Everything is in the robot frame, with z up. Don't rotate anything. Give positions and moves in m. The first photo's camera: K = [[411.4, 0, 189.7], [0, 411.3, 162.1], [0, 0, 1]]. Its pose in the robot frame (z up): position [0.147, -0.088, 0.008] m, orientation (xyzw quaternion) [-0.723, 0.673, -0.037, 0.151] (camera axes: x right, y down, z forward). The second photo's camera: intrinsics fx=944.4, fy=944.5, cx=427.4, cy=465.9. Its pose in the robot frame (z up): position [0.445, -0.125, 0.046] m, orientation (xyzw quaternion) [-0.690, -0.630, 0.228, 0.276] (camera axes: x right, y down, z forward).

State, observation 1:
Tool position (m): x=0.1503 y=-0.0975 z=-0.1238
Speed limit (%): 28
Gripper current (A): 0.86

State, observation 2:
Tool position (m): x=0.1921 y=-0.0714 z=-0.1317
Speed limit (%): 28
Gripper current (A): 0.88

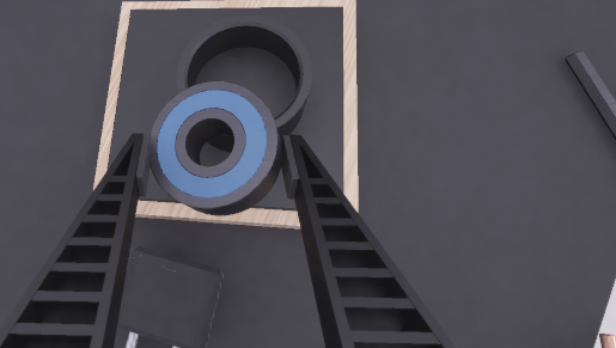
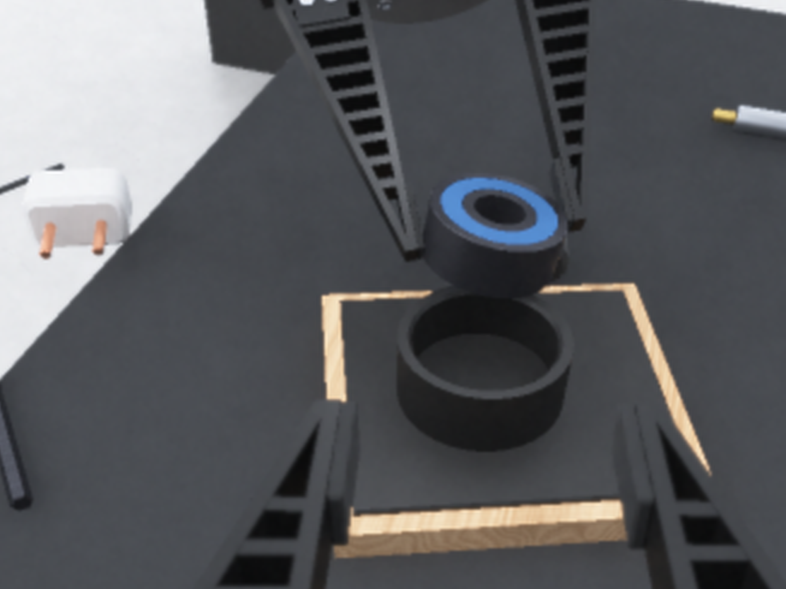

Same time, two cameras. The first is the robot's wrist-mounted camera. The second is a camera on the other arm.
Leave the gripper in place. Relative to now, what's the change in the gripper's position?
x=0.0000 y=0.0000 z=0.0000
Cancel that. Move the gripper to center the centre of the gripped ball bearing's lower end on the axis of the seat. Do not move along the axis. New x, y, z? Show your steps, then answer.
Now at x=0.1921 y=-0.0714 z=-0.1317
Move by x=0.0360 y=-0.0056 z=0.0000
x: 0.1921 + 0.0360 = 0.2281
y: -0.0714 - 0.0056 = -0.0770
z: -0.1317 + 0.0000 = -0.1317
Answer: x=0.2281 y=-0.0770 z=-0.1317
